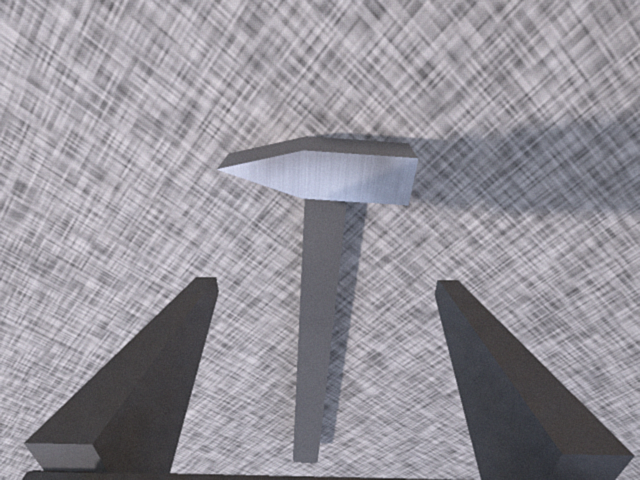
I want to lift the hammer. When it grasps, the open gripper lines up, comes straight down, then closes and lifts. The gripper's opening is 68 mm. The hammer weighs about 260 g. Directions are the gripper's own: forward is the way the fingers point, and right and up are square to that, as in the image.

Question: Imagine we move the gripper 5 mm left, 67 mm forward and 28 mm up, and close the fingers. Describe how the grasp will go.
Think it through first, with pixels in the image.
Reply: Open fingertips: (237, 136) and (396, 137)
Their height above the table: 7 mm
Way in: a finger hits the hammer at (400, 157).
Answer: A finger hits the hammer on the way in.

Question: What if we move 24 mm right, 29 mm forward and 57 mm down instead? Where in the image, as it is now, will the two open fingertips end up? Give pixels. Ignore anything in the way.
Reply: (304, 343) and (453, 345)
